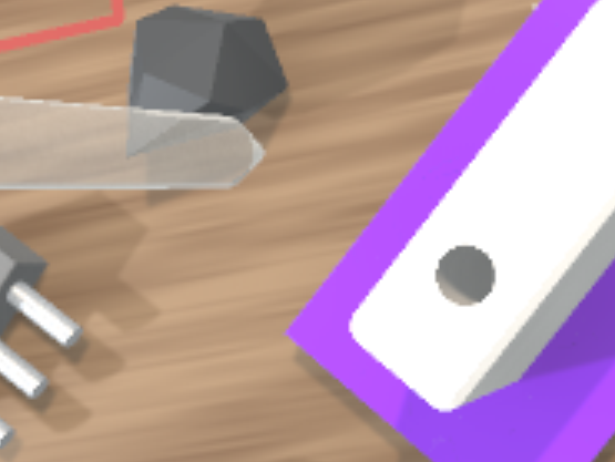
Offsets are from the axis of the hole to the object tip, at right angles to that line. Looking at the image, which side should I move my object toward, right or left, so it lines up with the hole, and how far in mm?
Right, 15.7 mm
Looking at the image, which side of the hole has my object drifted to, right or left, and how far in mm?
Left, 15.7 mm
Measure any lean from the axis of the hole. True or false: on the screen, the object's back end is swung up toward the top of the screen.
False
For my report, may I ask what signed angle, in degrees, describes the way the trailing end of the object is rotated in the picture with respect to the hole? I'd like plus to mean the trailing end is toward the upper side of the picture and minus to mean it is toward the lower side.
-3°
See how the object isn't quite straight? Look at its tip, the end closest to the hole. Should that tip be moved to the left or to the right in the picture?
Left
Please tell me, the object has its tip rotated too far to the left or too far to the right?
Too far to the right.
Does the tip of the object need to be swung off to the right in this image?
No.
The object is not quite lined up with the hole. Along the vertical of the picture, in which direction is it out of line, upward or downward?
Upward
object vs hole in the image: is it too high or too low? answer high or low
high
